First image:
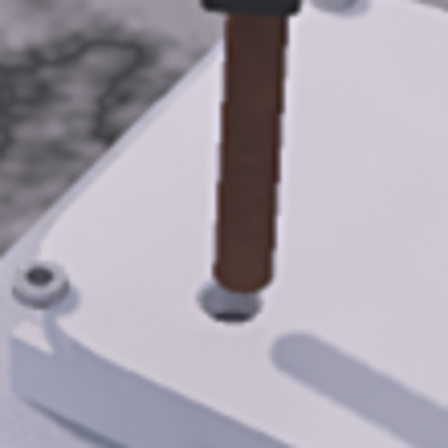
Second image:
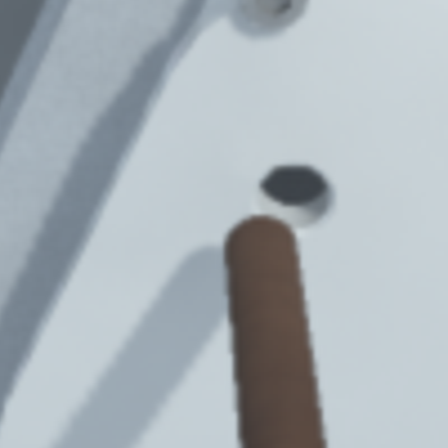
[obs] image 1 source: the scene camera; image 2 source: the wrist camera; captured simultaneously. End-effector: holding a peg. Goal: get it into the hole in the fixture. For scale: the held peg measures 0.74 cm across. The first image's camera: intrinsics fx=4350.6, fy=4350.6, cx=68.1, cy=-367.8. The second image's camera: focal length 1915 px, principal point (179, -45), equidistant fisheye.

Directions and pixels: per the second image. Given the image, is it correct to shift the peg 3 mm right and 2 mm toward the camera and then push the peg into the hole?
No. Tilt the peg's rear end 4 deg left, pivoting on its leading end. Then make that move, and slide it straight in.
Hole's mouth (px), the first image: (232, 298)
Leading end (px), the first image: (243, 274)
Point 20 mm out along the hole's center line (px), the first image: (236, 172)
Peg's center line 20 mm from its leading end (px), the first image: (250, 139)
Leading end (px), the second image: (260, 247)
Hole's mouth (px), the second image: (293, 200)
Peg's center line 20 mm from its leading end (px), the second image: (273, 358)
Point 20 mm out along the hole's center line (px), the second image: (294, 301)
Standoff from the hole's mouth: 7 mm
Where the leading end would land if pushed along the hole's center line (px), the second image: (261, 212)
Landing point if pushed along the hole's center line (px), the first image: (241, 318)

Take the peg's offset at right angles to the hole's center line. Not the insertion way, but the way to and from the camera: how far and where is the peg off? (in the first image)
3 mm too close to the camera

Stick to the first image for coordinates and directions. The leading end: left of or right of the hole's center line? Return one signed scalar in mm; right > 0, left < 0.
+1

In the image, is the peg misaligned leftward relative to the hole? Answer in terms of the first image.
No
